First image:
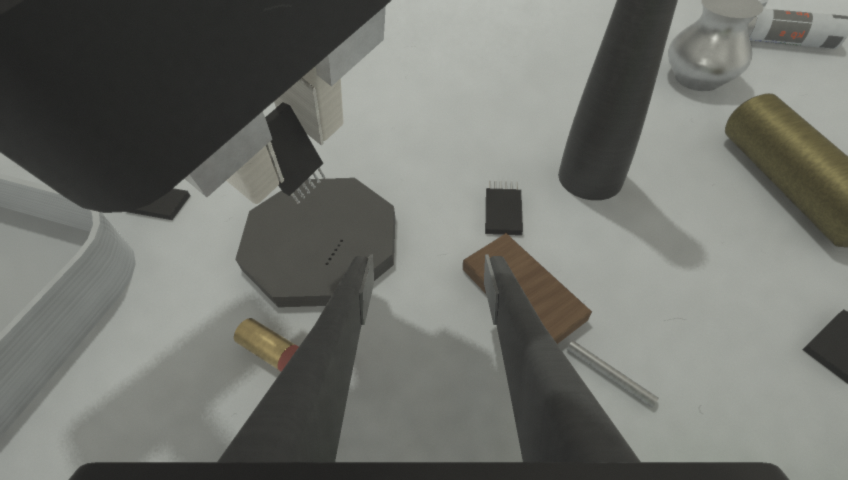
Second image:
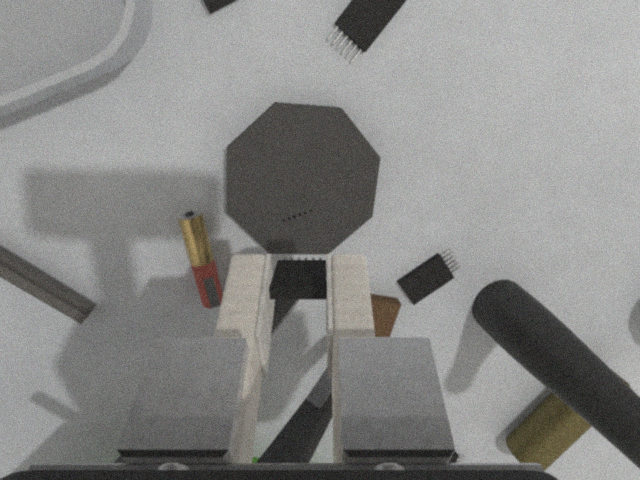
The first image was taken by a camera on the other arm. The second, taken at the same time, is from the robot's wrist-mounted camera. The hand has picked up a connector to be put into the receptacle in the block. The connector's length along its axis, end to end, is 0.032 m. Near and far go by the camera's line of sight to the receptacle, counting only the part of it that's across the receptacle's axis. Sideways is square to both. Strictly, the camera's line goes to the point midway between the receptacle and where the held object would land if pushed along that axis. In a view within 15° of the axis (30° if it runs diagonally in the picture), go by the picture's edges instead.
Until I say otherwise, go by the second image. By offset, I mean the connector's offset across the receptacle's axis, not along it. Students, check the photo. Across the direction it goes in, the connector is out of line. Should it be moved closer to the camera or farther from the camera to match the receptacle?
Closer

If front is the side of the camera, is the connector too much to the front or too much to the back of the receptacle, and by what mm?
Too much to the back, 1.6 mm.

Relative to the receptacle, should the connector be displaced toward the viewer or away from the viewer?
Toward the viewer

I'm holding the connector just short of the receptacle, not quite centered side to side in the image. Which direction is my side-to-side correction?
Rightward.

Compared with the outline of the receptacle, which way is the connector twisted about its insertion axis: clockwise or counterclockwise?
It's twisted clockwise.

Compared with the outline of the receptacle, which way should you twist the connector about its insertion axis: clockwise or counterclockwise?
Twist it counterclockwise.

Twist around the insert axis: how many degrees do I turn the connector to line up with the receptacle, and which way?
18°, counterclockwise

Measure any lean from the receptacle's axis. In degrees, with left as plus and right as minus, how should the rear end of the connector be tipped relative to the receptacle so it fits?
-7°

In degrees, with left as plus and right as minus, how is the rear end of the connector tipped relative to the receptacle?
+7°

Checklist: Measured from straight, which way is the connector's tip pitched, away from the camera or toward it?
The tip is pitched 9° away from the camera.

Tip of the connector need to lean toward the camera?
Yes
